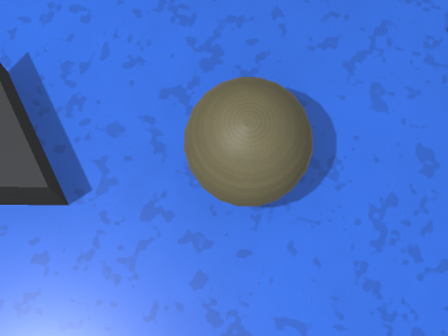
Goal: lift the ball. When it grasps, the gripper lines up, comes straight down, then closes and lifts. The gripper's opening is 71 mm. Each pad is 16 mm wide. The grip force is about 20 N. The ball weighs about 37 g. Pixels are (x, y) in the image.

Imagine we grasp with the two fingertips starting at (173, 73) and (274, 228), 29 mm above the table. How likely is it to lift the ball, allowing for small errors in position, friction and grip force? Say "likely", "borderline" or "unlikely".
likely
